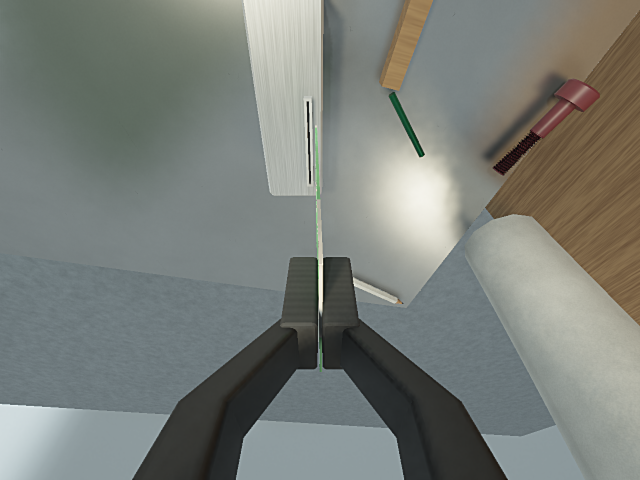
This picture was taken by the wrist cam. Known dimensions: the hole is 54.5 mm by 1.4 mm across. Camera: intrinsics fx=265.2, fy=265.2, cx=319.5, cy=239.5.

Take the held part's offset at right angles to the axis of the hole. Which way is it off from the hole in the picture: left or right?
Right

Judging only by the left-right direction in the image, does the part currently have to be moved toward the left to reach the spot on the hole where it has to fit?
Yes

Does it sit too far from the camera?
No.

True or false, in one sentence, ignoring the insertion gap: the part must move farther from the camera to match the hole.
True, it must move farther from the camera.
